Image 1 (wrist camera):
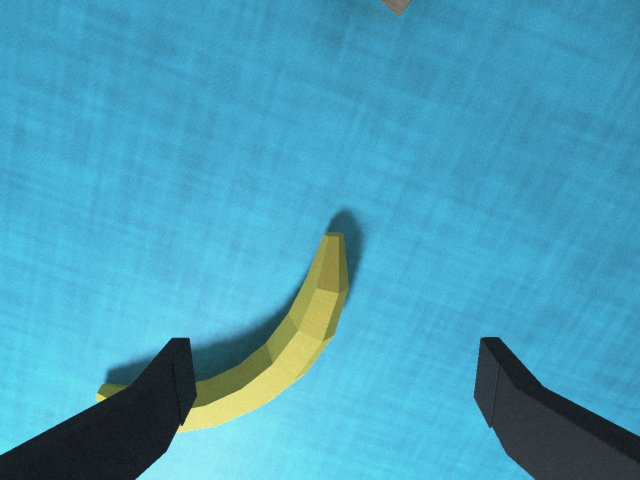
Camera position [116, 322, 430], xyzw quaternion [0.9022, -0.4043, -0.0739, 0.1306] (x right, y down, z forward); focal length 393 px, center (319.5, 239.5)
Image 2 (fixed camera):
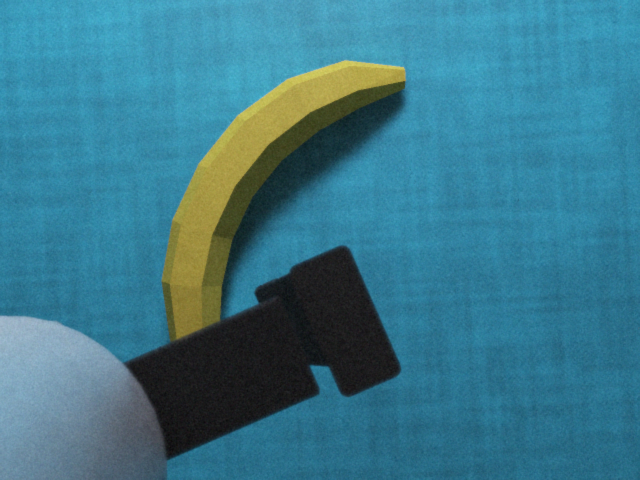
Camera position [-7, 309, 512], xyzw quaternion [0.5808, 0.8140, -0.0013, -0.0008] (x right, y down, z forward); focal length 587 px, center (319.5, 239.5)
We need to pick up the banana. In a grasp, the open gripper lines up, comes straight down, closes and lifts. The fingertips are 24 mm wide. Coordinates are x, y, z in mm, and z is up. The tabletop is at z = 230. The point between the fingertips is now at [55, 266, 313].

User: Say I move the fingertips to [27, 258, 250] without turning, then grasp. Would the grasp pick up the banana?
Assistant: No
